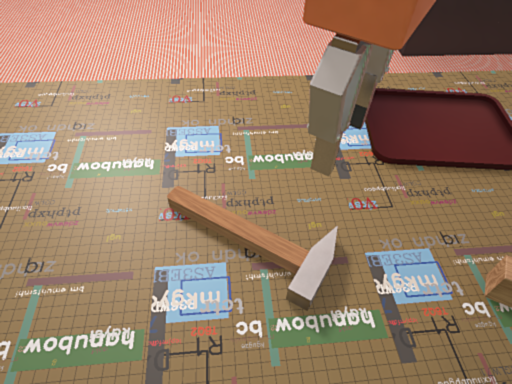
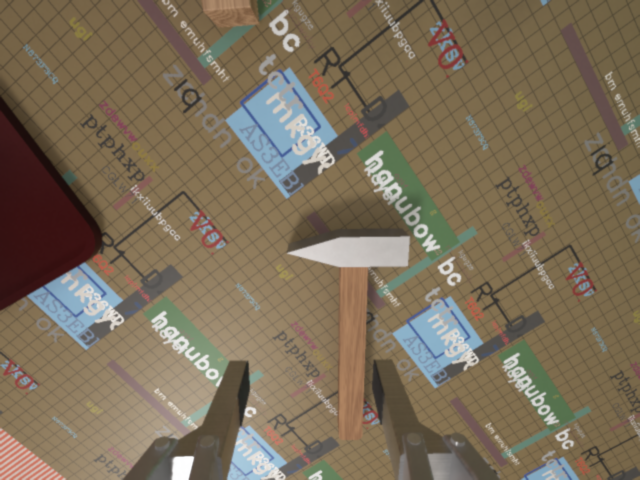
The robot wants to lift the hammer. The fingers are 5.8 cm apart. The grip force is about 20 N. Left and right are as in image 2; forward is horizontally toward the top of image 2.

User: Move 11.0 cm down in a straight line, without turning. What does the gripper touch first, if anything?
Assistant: Nothing
